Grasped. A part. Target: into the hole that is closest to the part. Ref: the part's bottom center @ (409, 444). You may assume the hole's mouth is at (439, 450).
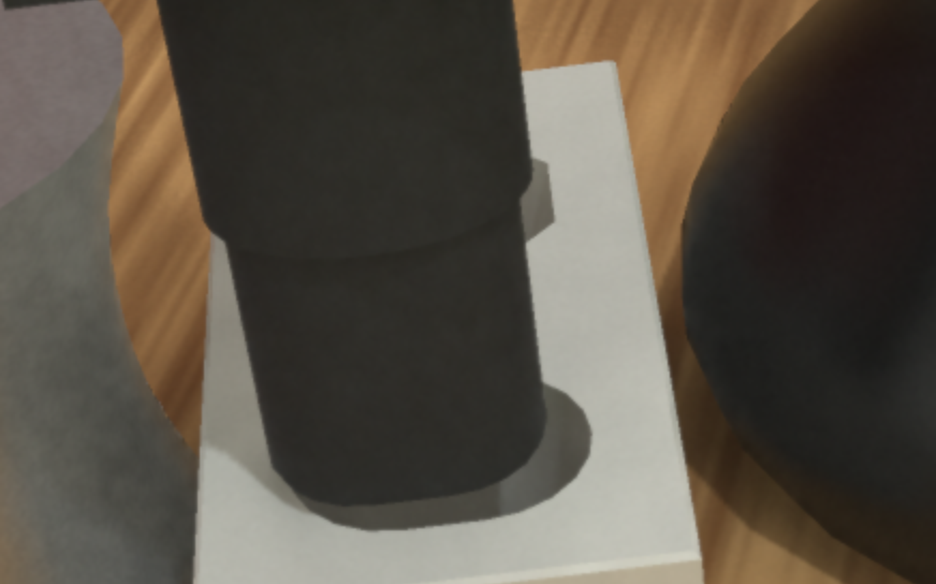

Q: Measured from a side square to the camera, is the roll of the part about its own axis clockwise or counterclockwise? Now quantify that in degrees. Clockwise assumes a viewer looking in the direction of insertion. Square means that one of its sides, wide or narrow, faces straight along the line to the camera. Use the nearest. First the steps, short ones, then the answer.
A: Across its bottom, its midline runs from (279, 460) to (539, 428)
Square to the camera, that would run from (279, 465) to (538, 423)
So it's rolled about 4° clockwise
Final answer: clockwise, 4°
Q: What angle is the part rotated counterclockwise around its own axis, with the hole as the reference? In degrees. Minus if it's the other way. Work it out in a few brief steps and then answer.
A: Across its bottom, its midline runs from (279, 460) to (539, 428)
Matched to the hole, that would run from (279, 460) to (539, 428)
So it's rolled about 0°
Final answer: 0
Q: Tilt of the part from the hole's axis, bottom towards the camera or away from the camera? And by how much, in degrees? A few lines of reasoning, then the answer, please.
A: Bottom at (409, 444)
30 mm back along its center line: (360, 151)
If it were straight, that would be at (360, 165)
The difference has a component of 14.3 px away from the camera
At about 6.44 px/mm, that's 14.3 / 6.44 = 2.2 mm
Its tail end leans asin(2.2 / 30) = 4° that way, so its bottom points towards the camera
Final answer: towards, 4°
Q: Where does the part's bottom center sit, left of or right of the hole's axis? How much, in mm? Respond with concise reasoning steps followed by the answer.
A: Bottom at (409, 444), hole at (439, 450)
Gap along the axis ≈ 1.3 mm
Pushed straight in, it lands at (411, 455)
Its miss has a component of 29.0 px left
Scale that way ≈ 10.91 px/mm
Offset = 29.0 / 10.91 = 2.7 mm
Final answer: left, 2.7 mm
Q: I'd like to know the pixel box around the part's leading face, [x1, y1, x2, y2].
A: [279, 386, 540, 505]
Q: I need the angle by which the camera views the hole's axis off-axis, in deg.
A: 51°
